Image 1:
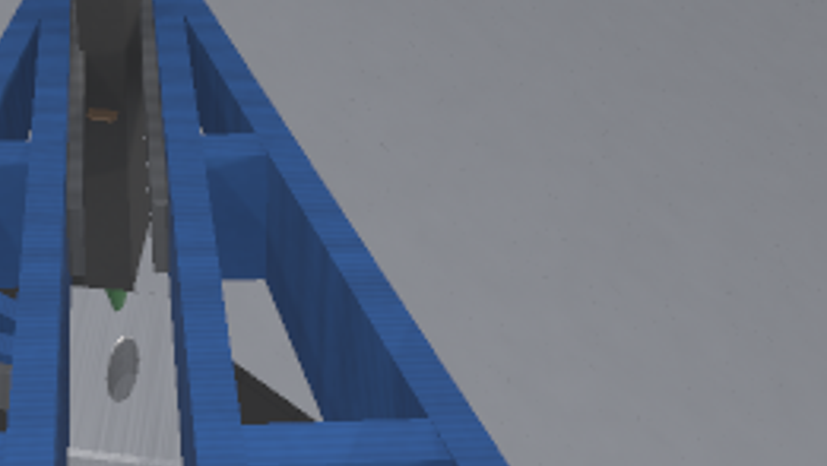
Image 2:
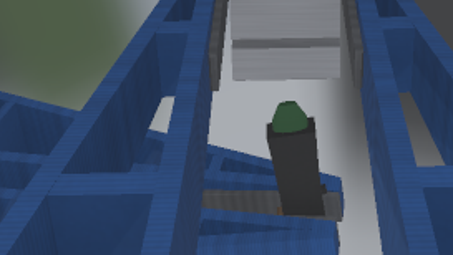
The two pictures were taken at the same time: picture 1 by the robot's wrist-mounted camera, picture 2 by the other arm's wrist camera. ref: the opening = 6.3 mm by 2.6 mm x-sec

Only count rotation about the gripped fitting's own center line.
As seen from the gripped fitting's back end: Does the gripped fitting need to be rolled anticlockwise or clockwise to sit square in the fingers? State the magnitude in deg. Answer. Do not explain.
12 deg anticlockwise
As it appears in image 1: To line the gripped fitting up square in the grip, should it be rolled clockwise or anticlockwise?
Anticlockwise
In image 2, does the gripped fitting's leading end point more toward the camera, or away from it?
Toward
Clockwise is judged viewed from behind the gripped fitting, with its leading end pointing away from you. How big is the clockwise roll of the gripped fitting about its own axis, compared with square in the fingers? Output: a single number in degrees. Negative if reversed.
12
